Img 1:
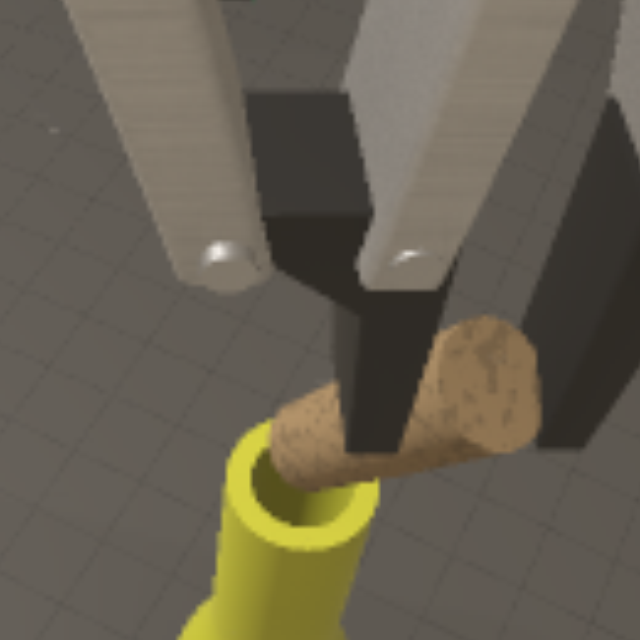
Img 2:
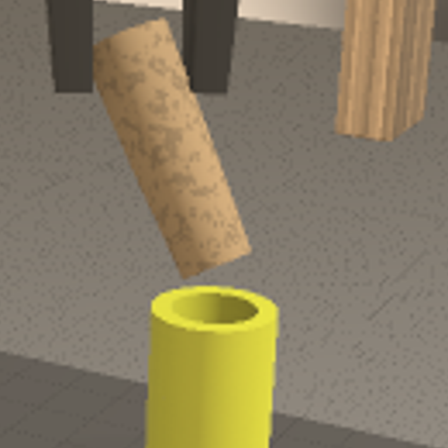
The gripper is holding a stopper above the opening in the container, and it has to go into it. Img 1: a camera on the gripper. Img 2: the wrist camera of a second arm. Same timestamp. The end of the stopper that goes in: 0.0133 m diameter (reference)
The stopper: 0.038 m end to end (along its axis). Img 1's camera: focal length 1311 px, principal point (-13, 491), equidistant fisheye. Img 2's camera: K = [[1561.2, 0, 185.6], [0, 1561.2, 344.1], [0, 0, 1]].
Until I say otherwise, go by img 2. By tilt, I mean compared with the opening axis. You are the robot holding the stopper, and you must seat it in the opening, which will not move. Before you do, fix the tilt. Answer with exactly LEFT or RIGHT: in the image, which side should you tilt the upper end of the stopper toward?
RIGHT
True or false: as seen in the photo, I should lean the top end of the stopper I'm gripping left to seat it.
False
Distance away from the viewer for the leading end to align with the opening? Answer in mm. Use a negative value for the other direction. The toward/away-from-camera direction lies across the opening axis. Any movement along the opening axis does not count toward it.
+1
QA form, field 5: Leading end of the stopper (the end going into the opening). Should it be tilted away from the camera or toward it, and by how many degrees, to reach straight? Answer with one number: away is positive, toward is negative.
19°
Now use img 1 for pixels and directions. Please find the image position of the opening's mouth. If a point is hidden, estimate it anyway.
(303, 481)
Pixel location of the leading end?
(309, 445)
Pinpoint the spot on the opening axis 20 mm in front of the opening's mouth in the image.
(320, 394)
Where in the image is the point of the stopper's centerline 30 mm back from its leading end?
(447, 399)
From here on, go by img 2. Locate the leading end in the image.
(217, 265)
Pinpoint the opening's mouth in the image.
(214, 308)
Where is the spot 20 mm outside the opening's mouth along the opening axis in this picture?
(221, 186)
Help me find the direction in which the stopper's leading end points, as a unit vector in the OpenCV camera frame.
[0.38, 0.92, 0.04]
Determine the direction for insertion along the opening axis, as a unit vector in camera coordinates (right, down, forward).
[-0.04, 0.93, 0.37]
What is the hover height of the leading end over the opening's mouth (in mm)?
7 mm
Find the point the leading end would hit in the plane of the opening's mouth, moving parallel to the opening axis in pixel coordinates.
(214, 310)
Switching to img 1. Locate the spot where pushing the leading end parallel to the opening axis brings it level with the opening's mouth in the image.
(303, 476)
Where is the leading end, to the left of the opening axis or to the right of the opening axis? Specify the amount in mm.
0 mm
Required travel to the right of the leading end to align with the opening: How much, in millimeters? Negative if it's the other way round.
0
